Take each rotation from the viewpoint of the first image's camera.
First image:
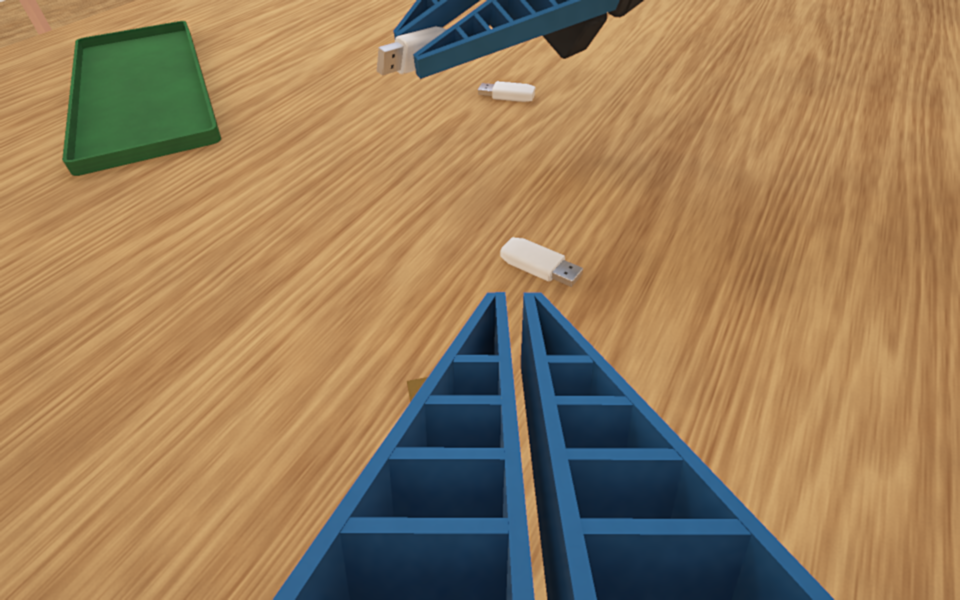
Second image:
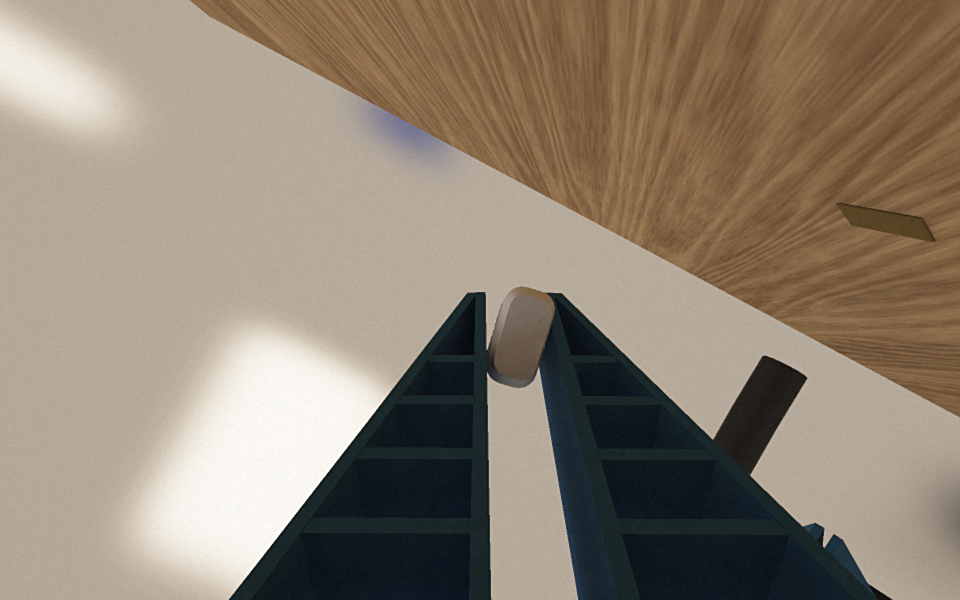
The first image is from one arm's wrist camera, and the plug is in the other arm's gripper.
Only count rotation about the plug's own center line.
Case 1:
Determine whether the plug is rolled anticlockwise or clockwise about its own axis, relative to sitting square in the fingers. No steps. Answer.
Anticlockwise
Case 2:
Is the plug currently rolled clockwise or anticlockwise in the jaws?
Anticlockwise
